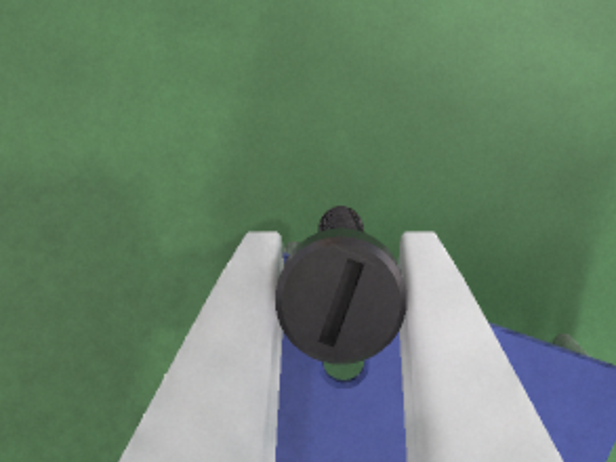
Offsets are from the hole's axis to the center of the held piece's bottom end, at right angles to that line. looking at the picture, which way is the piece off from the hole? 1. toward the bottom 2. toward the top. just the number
2
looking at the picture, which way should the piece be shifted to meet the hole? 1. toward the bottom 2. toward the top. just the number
1
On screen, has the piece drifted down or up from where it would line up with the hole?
Up
